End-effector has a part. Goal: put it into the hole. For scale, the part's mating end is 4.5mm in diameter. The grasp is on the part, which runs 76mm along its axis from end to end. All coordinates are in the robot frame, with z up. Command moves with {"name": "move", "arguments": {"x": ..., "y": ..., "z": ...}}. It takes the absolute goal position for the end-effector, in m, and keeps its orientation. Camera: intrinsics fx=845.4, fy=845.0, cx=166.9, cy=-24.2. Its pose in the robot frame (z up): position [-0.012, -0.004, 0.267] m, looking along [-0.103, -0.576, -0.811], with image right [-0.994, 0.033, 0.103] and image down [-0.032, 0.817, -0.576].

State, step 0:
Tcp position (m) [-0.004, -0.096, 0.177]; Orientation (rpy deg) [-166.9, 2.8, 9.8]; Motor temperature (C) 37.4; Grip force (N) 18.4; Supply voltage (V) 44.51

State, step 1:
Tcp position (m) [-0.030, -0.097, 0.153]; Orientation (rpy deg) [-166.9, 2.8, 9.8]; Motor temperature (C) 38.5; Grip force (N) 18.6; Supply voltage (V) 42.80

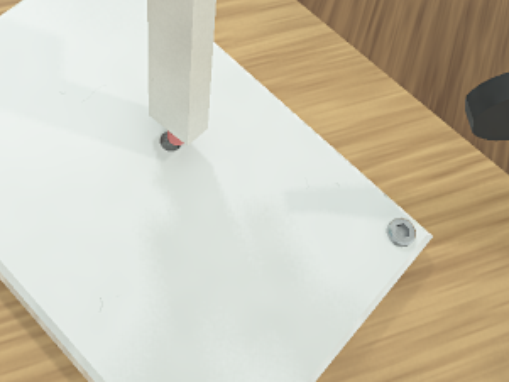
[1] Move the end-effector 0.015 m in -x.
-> {"name": "move", "arguments": {"x": -0.045, "y": -0.097, "z": 0.153}}
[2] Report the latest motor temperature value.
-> 38.5 C
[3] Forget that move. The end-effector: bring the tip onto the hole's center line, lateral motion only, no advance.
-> {"name": "move", "arguments": {"x": -0.029, "y": -0.097, "z": 0.153}}
